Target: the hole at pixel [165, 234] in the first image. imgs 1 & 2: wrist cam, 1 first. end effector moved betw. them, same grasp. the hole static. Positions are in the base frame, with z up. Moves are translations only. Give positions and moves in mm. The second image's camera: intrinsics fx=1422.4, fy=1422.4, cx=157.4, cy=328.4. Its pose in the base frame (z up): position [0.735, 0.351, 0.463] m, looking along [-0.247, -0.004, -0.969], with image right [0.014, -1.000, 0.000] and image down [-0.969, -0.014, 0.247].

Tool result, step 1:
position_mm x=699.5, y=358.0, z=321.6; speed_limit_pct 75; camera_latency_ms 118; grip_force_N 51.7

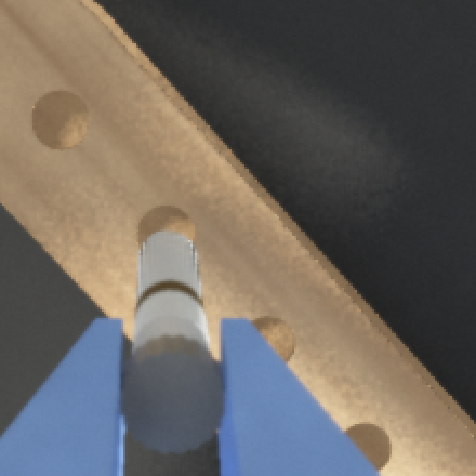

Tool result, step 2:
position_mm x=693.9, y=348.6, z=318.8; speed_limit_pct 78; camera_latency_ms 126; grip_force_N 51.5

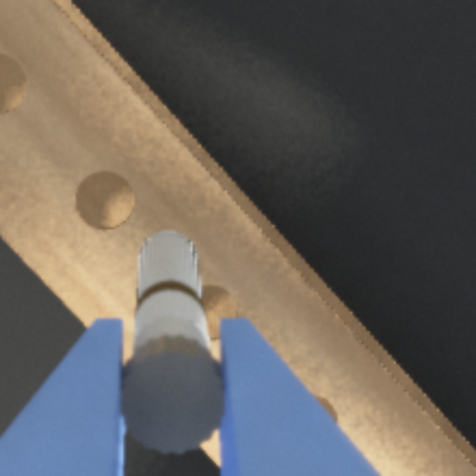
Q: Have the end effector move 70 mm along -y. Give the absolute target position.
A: x=693.9, y=278.6, z=318.8
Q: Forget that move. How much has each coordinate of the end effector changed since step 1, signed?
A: x=-5.6, y=-9.4, z=-2.8
